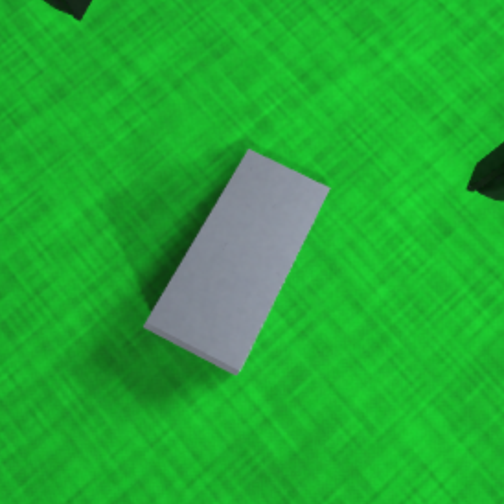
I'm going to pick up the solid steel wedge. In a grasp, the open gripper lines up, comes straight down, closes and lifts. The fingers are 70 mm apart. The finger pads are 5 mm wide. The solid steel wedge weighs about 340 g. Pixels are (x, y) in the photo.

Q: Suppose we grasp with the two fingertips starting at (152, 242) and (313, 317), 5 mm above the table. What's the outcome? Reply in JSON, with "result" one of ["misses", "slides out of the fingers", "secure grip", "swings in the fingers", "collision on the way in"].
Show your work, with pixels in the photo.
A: Way in: clear.
The fingers overlap it by 13 mm from their tips.
Width at the pads: 36 mm
Once gripped, the pads press on it head-on.
Weight: about 340 g
Center of mass: (231, 278), 1 mm horizontally from the middle of where it's gripped
The pads can hold that.
Answer: {"result": "secure grip"}
